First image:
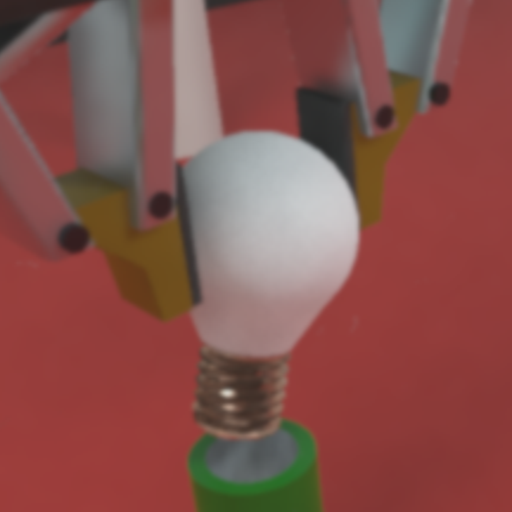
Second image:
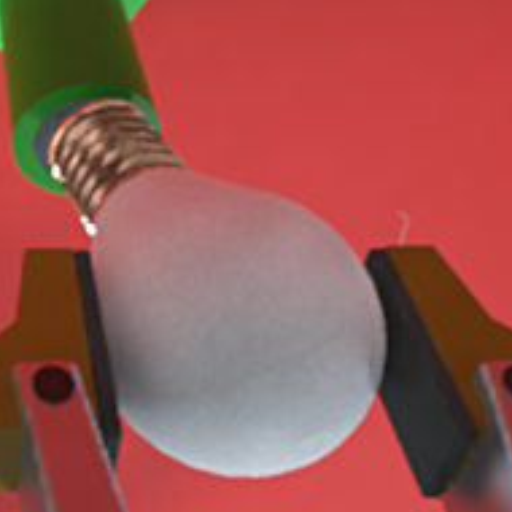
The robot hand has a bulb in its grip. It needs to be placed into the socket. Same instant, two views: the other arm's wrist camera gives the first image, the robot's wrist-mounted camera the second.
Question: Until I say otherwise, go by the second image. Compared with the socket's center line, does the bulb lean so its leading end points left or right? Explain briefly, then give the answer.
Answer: Leading end at (95, 139)
50 mm back along its center line: (287, 407)
If it were straight, that would be at (157, 427)
The difference has a component of 133.7 px right
At about 9.07 px/mm, that's 133.7 / 9.07 = 14.7 mm
Its back end leans asin(14.7 / 50) = 17° that way, so its leading end points left
=> Left
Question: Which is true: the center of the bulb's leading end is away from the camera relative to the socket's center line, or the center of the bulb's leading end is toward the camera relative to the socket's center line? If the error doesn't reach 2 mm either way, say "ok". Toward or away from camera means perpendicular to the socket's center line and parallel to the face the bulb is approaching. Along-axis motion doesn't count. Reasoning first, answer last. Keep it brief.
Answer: The second image: leading end at (95, 139), socket at (86, 142)
The first image: leading end at (235, 423), socket at (251, 453)
Let g be the gap along the axis, d the offset away from the second image's camera, and s the offset to the right in the second image
s ≈ 1.5 mm
In the second image it looks -0.2 mm out along the axis: 0.67 g + 0.75 d - 0.01 s = -0.2
In the first image it looks 6.1 mm out along the axis: 0.8 g - 0.4 d + 0.44 s = 6.1
Solving: g = 4.6 mm, d = -4.4 mm
=> Toward
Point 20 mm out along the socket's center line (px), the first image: (239, 364)
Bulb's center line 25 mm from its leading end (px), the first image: (251, 298)
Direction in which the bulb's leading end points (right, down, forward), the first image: [-0.16, 0.93, 0.31]
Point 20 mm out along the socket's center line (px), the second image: (104, 232)
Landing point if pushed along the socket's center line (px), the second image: (91, 121)
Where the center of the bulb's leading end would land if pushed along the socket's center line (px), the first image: (238, 442)
